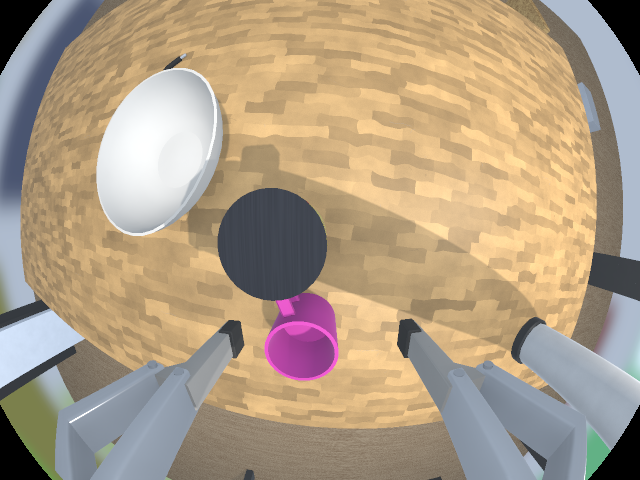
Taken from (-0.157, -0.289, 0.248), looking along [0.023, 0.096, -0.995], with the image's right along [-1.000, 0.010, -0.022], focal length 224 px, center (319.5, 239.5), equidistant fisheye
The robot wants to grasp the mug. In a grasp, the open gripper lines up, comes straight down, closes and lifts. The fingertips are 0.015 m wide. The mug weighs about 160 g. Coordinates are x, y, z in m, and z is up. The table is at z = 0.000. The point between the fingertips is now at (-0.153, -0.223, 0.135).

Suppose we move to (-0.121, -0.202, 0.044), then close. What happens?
It's held firmly, and lifts cleanly.
